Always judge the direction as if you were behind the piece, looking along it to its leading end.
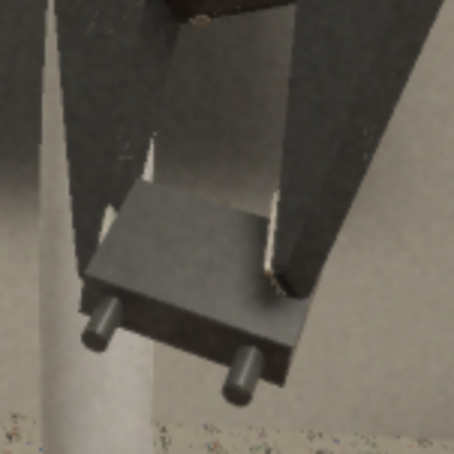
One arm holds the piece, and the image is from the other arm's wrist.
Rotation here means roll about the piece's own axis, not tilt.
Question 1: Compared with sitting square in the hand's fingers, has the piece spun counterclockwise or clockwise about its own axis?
Counterclockwise
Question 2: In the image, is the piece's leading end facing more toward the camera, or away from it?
Toward
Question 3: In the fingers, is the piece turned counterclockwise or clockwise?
Counterclockwise
